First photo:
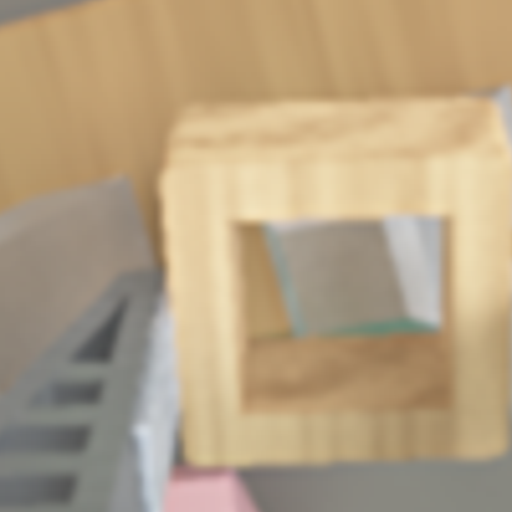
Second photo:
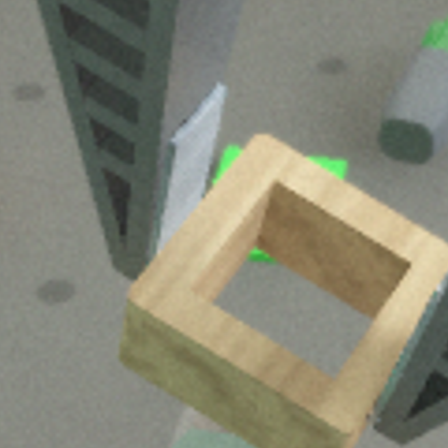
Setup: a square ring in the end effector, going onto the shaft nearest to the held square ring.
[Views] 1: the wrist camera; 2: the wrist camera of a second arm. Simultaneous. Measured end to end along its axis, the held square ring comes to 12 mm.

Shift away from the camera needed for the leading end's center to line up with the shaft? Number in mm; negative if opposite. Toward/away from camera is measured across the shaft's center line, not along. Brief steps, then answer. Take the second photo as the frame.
The second photo: leading end at (280, 339), shaft at (246, 403)
The first photo: leading end at (341, 246), shaft at (343, 274)
Let g be the gap along the axis, d the offset away from the second photo's camera, and s the offset to the right in the second photo
s ≈ 3.7 mm
In the second photo it looks 6.6 mm out along the axis: 0.71 g + 0.7 d - 0.01 s = 6.6
In the first photo it looks -1.7 mm across the axis (down is positive): -0.96 d + 0.28 s = -1.7
Solving: g = 6.5 mm, d = 2.9 mm
Answer: -2.9
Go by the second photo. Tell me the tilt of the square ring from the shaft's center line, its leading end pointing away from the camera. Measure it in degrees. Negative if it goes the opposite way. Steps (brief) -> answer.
Leading end at (280, 339)
10 mm back along its center line: (299, 288)
If it were straight, that would be at (281, 264)
The difference has a component of 19.1 px closer to the camera
At about 6.54 px/mm, that's 19.1 / 6.54 = 2.9 mm
Its back end leans asin(2.9 / 10) = 17° that way, so its leading end points farther from the camera
Answer: 17
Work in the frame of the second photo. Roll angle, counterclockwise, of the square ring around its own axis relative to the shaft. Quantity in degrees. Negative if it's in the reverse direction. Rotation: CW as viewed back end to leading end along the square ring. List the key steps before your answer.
Across its leading end, its midline runs from (179, 277) to (382, 402)
Matched to the shaft, that would run from (165, 301) to (393, 376)
So it's rolled about 16° clockwise
Answer: -16
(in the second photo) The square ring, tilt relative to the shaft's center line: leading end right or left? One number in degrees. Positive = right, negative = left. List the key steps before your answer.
Leading end at (280, 339)
10 mm back along its center line: (299, 288)
If it were straight, that would be at (281, 264)
The difference has a component of 17.6 px right
At about 10.18 px/mm, that's 17.6 / 10.18 = 1.7 mm
Its back end leans asin(1.7 / 10) = 10° that way, so its leading end points left
Answer: -10
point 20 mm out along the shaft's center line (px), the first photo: (265, 349)
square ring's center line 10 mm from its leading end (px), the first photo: (342, 304)
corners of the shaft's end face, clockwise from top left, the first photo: (277, 232), (380, 210), (409, 316), (307, 336)
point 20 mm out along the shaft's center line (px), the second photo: (243, 255)
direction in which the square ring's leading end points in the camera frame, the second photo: [-0.24, 0.44, 0.87]
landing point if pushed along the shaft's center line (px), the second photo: (280, 384)
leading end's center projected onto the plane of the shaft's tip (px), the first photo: (363, 226)
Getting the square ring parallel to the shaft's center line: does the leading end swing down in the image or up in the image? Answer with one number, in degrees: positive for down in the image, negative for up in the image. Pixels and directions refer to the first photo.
10
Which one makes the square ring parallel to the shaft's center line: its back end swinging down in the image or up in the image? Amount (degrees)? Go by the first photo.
up, 10 degrees
